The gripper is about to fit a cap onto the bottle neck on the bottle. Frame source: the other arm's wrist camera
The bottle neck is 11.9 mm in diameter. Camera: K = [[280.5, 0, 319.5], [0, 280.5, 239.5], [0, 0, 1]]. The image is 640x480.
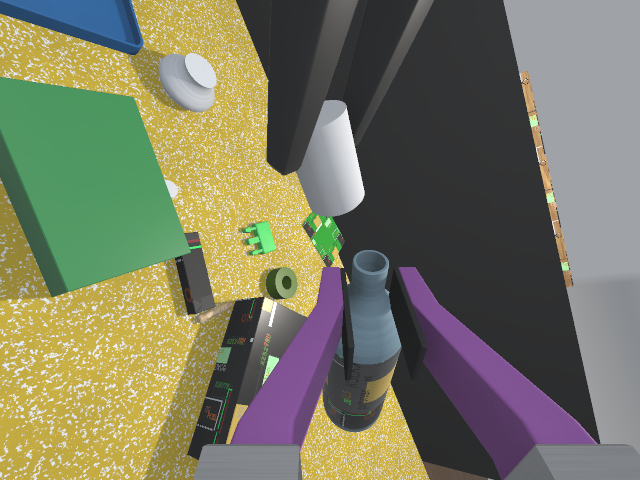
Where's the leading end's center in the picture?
(336, 198)
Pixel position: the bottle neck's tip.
(370, 261)
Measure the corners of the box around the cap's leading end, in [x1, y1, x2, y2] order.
[309, 181, 364, 217]
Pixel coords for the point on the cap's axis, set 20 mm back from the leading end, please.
(317, 135)
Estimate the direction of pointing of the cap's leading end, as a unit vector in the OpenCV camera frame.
[0.28, 0.69, 0.67]
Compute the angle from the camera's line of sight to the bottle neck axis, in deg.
47°
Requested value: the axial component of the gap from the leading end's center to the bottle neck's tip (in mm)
20.9 mm
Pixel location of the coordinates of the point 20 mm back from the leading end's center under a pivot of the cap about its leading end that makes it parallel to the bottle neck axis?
(338, 130)
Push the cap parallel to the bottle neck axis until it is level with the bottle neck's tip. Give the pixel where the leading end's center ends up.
(335, 250)
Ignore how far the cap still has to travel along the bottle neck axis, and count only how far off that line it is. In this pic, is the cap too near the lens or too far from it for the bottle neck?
Too far
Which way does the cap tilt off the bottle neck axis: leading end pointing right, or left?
Right
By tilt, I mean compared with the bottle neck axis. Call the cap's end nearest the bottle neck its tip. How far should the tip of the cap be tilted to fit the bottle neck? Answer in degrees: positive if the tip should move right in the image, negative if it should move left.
-14°
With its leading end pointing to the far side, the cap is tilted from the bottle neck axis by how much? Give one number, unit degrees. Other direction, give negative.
7
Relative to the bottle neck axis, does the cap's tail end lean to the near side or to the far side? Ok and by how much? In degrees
Near side, 7°
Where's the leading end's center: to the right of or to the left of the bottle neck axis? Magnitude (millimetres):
Left, 12.2 mm
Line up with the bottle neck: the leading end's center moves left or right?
Right
